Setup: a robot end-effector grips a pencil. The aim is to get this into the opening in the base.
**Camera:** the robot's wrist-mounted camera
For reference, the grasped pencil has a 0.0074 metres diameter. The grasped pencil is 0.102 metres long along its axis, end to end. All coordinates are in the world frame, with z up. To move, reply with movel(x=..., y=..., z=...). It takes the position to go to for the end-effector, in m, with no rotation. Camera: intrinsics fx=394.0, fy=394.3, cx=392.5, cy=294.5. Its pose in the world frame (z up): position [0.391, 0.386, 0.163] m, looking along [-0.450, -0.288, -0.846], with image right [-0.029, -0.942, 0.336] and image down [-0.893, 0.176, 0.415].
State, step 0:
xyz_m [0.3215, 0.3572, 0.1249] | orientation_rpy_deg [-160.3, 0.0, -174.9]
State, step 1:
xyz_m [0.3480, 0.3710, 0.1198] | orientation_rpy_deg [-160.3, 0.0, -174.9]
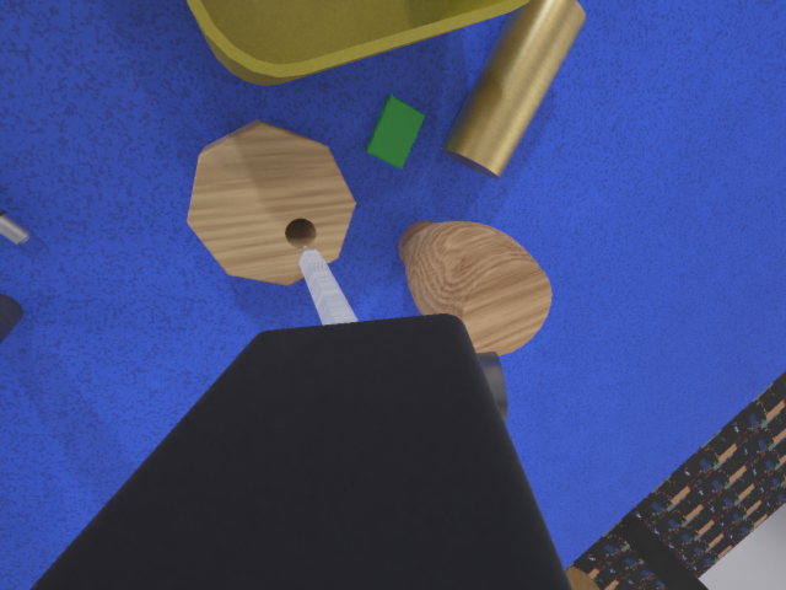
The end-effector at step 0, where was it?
[0.3215, 0.3572, 0.1249]

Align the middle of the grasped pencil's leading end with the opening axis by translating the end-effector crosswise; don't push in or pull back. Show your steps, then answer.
Now at [0.3480, 0.3710, 0.1198]
Move by [0.0015, -0.0003, 0.0000]
x: 0.3480 + 0.0015 = 0.3495
y: 0.3710 - 0.0003 = 0.3707
z: 0.1198 + 0.0000 = 0.1198
Final answer: movel(x=0.3495, y=0.3707, z=0.1198)

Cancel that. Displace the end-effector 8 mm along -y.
movel(x=0.3480, y=0.3630, z=0.1198)
